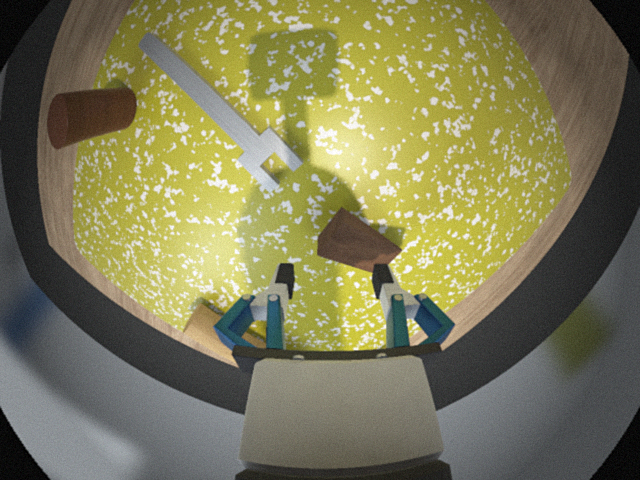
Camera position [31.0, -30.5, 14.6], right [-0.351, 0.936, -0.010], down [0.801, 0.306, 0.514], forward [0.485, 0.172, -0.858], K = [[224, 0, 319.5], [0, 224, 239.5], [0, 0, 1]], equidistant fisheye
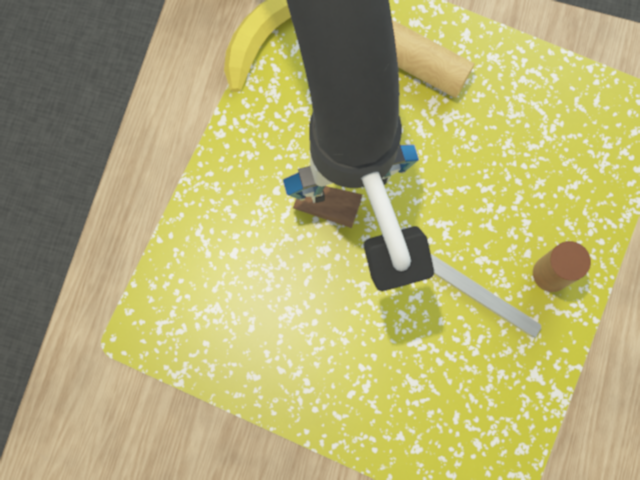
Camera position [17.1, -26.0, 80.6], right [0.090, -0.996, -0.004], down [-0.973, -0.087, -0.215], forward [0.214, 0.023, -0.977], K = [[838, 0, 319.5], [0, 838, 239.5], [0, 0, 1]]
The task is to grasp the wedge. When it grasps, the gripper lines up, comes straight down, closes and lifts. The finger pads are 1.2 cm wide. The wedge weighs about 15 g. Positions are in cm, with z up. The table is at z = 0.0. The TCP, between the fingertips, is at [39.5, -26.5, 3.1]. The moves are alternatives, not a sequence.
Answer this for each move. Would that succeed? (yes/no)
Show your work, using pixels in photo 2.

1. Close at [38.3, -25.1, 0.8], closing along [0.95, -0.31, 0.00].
Open fingertips: [323, 228] and [344, 180]
Their height above the table: 0.8 cm
Way in: clear.
The fingers overlap it by 1.0 cm from their tips.
Width at the pads: 3.0 cm
Once gripped, the pads press on it head-on.
Weight: about 15 g
Center of mass: [334, 205], 0.1 cm horizontally from the middle of where it's gripped
The pads can hold that.
Answer: yes

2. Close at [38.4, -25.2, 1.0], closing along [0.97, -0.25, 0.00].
Open fingertips: [326, 226] and [343, 178]
Their height above the table: 1.0 cm
Way in: clear.
The fingers overlap it by 0.9 cm from their tips.
Width at the pads: 2.9 cm
Once gripped, the pads press on it head-on.
Weight: about 15 g
Center of mass: [334, 205], 0.1 cm horizontally from the middle of where it's gripped
The pads can hold that.
Answer: yes

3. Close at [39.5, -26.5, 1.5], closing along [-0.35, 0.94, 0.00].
Open fingertips: [323, 198] and [374, 184]
Their height above the table: 1.5 cm
Way in: clear.
The fingers overlap it by 0.8 cm from their tips.
They meet a corner or a slope.
That's too steep for friction to hold.
Answer: no
